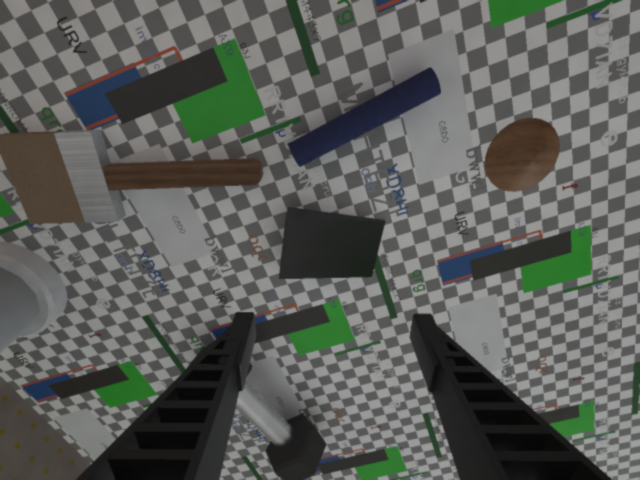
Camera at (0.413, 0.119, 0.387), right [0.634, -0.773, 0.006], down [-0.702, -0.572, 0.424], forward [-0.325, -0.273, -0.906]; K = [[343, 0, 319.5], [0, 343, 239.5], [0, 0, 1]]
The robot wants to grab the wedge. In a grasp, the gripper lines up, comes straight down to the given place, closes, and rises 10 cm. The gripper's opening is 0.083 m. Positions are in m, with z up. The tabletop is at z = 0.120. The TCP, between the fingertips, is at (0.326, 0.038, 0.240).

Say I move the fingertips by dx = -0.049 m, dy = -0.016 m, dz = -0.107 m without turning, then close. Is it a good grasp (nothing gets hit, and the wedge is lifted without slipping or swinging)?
No.

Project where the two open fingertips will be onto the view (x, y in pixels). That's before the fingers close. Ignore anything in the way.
(258, 289) and (353, 290)

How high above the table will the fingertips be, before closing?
0.013 m
